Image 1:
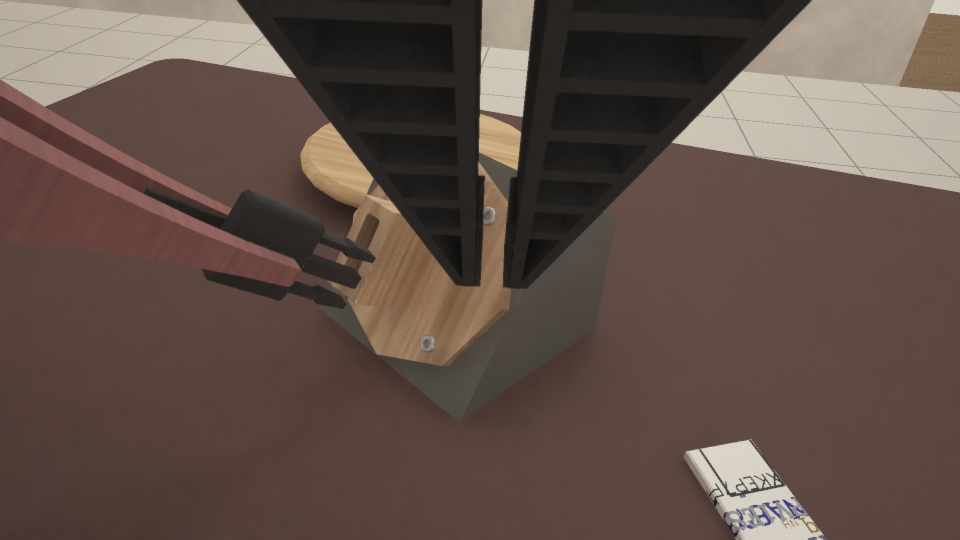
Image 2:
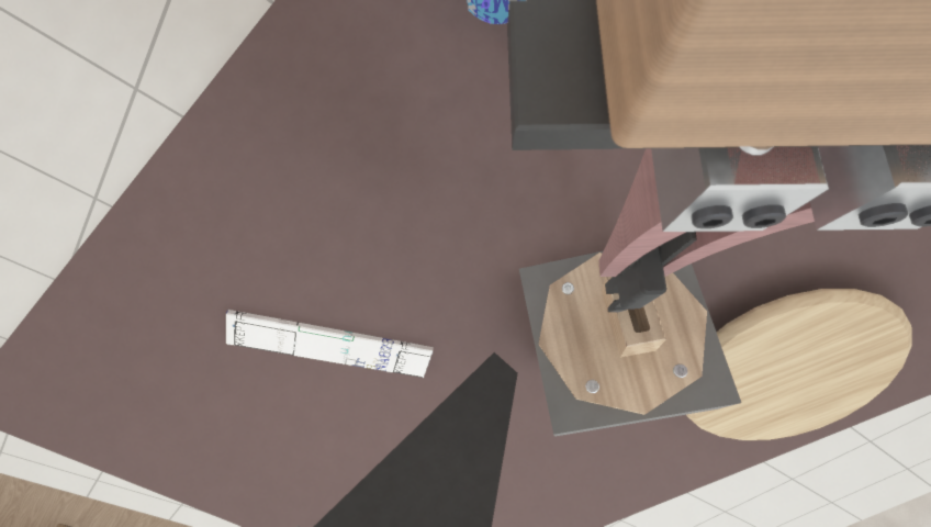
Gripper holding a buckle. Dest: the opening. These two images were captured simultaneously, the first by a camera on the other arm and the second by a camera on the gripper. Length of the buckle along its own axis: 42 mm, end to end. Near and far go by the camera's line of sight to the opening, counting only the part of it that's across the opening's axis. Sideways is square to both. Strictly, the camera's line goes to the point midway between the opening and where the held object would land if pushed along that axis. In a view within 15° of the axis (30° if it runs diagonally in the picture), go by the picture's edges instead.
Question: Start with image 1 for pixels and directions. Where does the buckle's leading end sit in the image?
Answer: (355, 279)
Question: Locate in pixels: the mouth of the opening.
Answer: (359, 248)
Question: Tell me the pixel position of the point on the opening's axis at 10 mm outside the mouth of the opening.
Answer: (335, 243)
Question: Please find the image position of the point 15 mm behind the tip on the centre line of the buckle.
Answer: (313, 264)
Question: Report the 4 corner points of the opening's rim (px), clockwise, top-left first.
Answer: (367, 212), (380, 220), (351, 284), (339, 275)
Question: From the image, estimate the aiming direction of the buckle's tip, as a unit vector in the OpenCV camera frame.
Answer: [0.63, 0.28, 0.72]
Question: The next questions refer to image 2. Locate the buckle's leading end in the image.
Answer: (611, 289)
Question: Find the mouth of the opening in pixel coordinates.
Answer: (635, 305)
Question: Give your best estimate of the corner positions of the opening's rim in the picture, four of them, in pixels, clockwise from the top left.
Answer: (619, 281), (635, 278), (651, 330), (634, 333)
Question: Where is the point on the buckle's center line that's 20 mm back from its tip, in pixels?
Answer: (627, 275)
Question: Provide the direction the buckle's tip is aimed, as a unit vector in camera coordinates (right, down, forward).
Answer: [0.02, 0.30, 0.95]
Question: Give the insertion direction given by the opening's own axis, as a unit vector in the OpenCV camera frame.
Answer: [0.19, 0.35, 0.92]
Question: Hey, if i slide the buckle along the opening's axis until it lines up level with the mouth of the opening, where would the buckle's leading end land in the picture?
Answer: (610, 292)
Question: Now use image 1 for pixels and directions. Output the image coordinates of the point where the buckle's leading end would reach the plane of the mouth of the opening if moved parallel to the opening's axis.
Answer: (365, 280)
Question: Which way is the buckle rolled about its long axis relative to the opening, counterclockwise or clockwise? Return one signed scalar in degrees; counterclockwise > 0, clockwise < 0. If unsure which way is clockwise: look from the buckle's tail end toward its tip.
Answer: -7
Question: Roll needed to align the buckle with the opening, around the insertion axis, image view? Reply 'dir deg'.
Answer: ccw 7
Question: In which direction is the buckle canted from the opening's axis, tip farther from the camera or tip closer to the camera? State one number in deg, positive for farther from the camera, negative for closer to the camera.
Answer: -7
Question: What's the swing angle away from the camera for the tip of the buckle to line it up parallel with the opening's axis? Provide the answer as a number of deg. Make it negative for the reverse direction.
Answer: 7
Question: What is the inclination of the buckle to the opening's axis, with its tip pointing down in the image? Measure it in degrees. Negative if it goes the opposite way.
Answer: 8
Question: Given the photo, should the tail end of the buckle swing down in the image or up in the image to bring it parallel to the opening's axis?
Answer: down
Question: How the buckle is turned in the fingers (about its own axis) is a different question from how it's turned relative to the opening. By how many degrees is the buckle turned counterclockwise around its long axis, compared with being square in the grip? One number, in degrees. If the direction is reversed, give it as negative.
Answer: 1
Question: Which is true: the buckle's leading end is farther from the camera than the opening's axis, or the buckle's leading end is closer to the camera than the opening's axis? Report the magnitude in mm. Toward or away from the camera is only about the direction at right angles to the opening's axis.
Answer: 4.9 mm closer
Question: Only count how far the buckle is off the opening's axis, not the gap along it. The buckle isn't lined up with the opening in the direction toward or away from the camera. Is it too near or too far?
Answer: Too near
